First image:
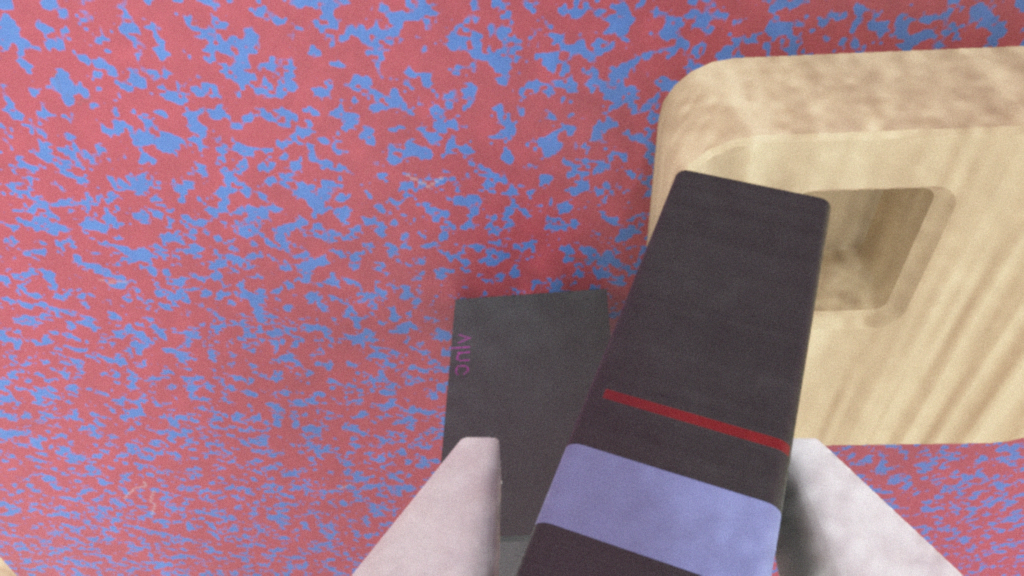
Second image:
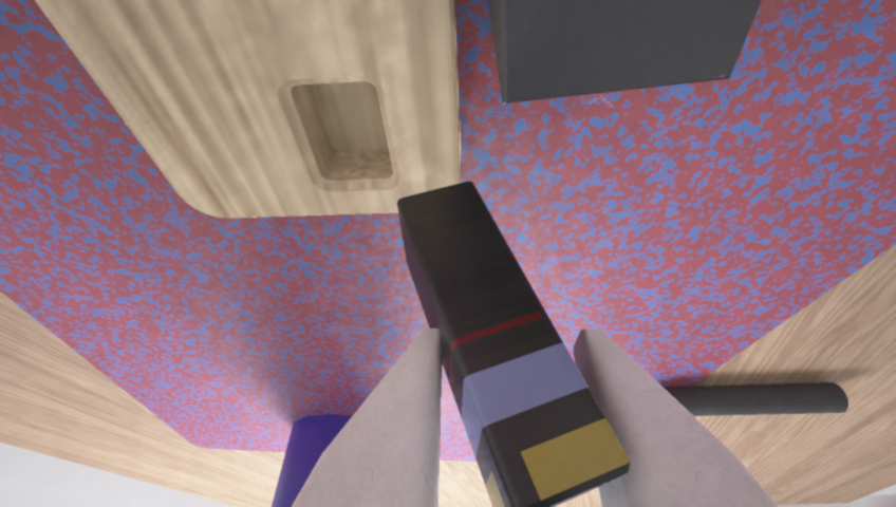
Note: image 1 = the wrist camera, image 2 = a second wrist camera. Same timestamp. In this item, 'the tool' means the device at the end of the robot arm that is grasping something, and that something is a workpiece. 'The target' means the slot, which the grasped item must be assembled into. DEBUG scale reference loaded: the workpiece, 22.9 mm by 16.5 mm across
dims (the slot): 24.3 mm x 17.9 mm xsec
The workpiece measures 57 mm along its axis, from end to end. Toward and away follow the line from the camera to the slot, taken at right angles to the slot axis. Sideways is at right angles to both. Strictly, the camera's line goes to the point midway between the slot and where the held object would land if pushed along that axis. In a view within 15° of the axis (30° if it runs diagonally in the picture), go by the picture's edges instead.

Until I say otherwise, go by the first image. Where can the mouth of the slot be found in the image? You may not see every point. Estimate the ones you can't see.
[847, 265]
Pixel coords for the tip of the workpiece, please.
[734, 258]
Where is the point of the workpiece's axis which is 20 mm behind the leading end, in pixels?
[699, 384]
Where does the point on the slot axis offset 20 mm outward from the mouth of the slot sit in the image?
[891, 384]
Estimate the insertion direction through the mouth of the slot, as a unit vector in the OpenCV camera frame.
[0.02, -0.74, 0.67]
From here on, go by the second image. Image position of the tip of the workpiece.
[436, 223]
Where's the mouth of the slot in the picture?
[344, 141]
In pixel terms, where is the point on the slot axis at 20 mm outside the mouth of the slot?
[324, 201]
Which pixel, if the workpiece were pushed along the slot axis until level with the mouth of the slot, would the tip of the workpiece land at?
[438, 189]
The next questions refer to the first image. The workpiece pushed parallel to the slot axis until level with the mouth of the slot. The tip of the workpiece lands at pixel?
[718, 190]
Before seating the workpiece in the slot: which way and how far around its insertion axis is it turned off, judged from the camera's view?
clockwise 2°
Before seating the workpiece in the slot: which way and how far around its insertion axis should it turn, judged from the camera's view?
counterclockwise 2°
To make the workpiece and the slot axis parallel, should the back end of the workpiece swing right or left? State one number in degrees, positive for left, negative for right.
-17
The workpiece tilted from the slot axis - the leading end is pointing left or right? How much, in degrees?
17 deg right
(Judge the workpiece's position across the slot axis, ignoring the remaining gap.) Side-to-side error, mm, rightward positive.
-12.7 mm
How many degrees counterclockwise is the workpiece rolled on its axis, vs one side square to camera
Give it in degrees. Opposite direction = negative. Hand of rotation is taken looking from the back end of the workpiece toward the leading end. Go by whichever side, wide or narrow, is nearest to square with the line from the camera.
1
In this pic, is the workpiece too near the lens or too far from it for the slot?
Too near
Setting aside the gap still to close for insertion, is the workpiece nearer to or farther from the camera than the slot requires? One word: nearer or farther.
nearer
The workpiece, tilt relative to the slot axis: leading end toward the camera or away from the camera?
Away
